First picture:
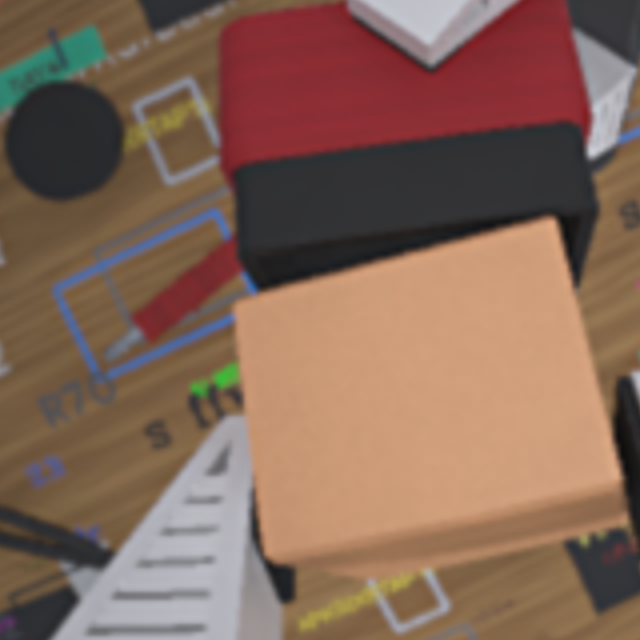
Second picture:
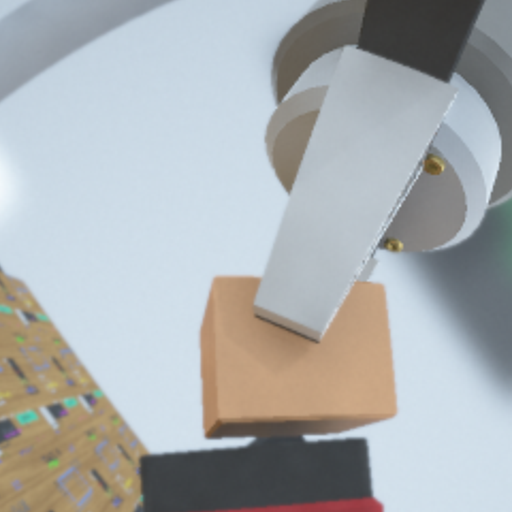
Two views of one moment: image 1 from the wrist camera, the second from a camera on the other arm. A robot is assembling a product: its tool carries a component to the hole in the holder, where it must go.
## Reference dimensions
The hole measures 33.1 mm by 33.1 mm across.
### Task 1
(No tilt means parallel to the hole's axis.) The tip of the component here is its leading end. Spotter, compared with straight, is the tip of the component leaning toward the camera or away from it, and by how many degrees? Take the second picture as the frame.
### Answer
Away from the camera, 3°
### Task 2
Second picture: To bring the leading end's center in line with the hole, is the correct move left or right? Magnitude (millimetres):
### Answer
7.3 mm left
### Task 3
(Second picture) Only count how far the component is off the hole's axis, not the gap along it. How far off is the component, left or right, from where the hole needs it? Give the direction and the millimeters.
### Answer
7.3 mm right
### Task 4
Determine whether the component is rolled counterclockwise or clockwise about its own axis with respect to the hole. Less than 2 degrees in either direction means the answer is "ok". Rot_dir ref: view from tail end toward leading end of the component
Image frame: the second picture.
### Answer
counterclockwise
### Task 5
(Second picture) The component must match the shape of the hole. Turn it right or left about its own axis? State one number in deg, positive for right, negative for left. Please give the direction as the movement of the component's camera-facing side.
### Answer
-10
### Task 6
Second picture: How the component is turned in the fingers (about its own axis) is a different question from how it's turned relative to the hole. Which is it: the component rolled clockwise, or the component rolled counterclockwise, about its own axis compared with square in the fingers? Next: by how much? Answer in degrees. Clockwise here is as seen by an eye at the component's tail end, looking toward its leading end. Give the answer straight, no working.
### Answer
11 degrees counterclockwise
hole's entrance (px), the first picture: [426, 294]
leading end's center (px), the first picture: [426, 310]
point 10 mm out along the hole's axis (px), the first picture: [438, 377]
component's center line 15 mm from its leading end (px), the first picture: [453, 446]
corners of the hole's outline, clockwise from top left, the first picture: [254, 257], [583, 213], [556, 321], [309, 355]
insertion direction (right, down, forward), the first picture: [-0.15, -0.90, 0.40]
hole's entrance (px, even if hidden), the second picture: [253, 456]
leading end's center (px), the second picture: [290, 429]
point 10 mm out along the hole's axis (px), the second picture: [249, 405]
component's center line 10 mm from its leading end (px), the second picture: [286, 378]
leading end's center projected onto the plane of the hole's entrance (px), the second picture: [292, 453]
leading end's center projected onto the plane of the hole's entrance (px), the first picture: [421, 270]
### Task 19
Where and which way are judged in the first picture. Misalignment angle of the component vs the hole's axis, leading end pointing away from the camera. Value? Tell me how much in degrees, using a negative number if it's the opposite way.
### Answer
+1
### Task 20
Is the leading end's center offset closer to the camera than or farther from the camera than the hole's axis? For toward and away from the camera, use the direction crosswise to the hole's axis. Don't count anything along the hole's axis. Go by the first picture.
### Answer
closer
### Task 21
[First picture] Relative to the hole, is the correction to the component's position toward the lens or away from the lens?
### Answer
Away from the lens
